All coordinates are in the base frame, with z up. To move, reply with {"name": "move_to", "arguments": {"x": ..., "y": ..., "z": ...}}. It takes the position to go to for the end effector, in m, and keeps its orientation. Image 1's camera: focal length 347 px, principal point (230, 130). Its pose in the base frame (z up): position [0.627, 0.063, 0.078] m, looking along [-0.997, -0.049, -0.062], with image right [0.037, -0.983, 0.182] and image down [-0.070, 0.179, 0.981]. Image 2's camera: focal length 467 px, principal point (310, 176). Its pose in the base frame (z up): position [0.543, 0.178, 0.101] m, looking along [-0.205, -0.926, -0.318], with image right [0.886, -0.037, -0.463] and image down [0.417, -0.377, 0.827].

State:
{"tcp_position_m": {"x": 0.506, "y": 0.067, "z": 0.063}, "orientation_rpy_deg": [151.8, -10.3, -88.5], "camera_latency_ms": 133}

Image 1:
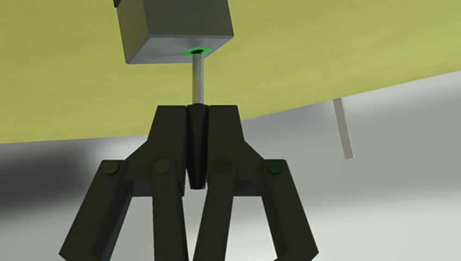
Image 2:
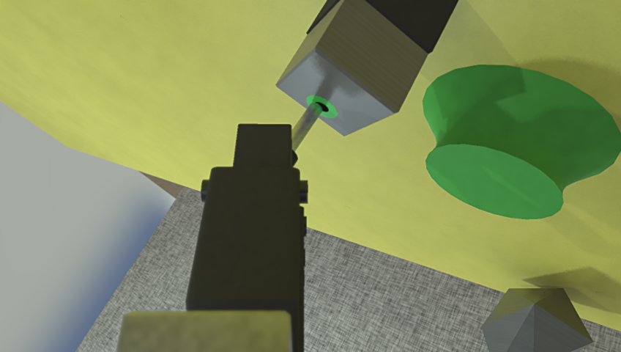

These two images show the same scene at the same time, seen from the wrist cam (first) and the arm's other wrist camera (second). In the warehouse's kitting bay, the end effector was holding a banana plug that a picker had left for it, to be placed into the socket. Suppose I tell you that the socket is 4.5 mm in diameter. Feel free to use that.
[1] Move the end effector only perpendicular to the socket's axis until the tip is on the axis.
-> {"name": "move_to", "arguments": {"x": 0.507, "y": 0.067, "z": 0.063}}
